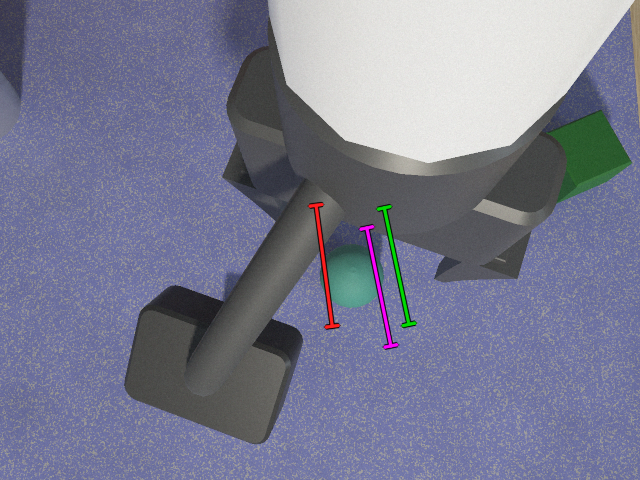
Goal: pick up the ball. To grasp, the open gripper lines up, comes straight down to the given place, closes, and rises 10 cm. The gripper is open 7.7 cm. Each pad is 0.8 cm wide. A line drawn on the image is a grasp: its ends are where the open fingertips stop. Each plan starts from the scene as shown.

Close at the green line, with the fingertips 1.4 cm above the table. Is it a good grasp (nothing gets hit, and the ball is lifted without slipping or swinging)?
No.

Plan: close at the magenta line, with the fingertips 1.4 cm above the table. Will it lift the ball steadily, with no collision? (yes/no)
no
